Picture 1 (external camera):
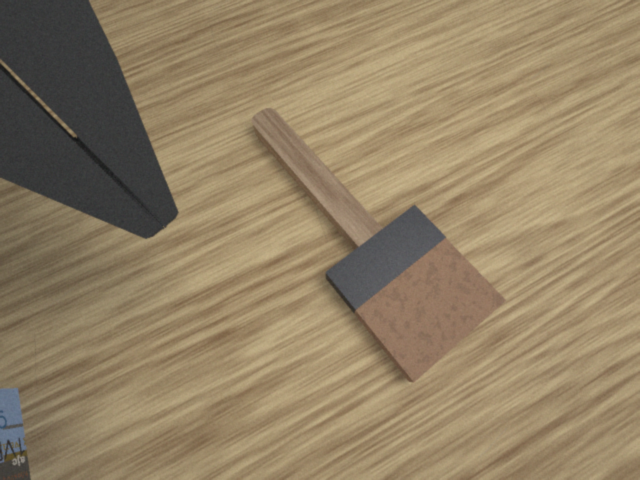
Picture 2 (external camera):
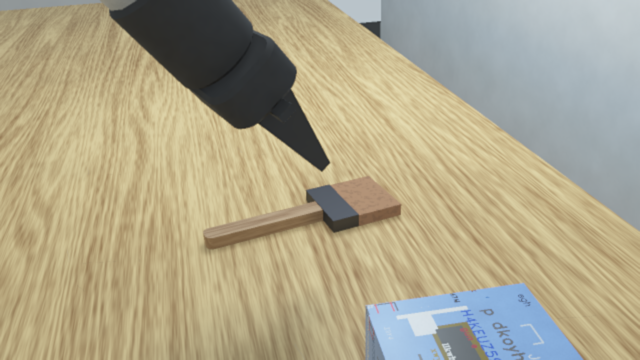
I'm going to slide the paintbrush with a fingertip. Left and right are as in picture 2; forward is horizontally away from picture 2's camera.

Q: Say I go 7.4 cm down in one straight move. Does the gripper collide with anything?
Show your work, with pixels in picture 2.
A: Path of the gripper's tip: (322, 165) to (325, 245)
Height above the table: 9.6 cm to 2.2 cm
Nothing is in the way.
Answer: No.
